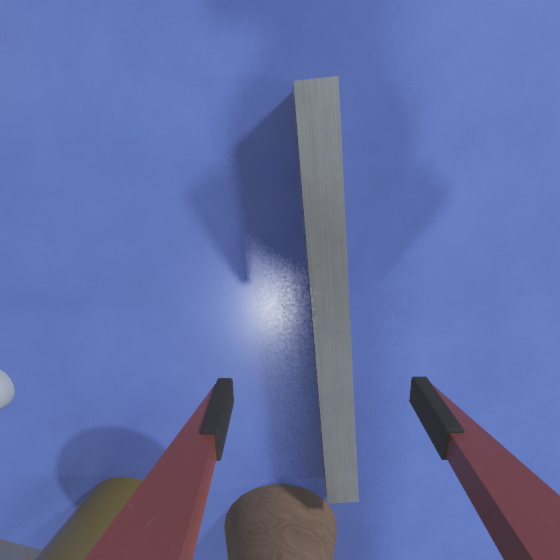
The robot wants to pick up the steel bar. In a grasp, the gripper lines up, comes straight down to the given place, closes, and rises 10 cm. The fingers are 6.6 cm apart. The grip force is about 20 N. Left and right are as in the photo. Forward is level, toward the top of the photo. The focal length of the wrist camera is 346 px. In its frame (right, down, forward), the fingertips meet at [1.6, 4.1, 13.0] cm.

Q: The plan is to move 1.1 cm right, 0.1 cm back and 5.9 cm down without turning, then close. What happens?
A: It's held firmly, and lifts cleanly.

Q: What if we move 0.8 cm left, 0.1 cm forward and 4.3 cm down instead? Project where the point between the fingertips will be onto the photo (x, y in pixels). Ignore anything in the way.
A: [296, 337]

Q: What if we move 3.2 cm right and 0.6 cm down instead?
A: [400, 381]
